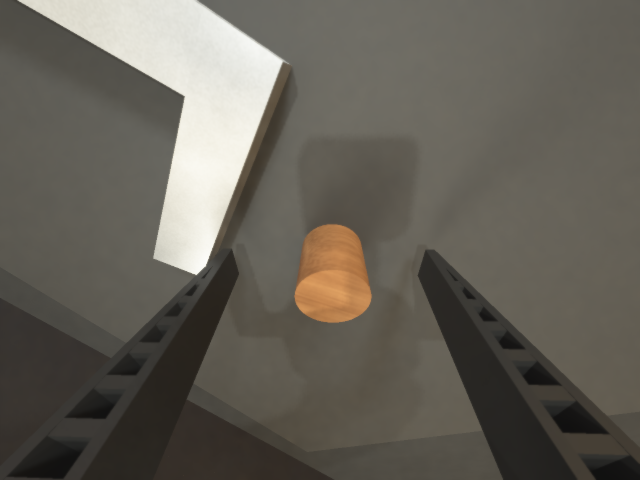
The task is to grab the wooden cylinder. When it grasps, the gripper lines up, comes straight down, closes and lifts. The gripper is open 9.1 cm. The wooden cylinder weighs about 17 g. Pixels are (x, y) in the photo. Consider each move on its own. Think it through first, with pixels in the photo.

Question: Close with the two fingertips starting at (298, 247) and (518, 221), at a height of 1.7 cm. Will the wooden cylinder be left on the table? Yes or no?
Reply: Way in: a finger hits the wooden cylinder at (297, 286).
Answer: Yes

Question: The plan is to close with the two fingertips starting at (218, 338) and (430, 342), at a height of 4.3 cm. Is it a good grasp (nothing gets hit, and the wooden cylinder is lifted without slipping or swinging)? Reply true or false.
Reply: Way in: clear.
Between the pads: nothing. They close 0.9 cm short of it.
Answer: false

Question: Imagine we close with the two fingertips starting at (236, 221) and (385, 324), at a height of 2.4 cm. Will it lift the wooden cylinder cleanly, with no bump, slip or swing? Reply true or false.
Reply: Way in: clear.
The fingers overlap it by 1.0 cm from their tips.
Width at the pads: 3.1 cm
Once gripped, the pads press on it head-on.
Weight: about 17 g
Center of mass: (332, 271), 0.3 cm horizontally from the middle of where it's gripped
The pads can hold that.
Answer: true
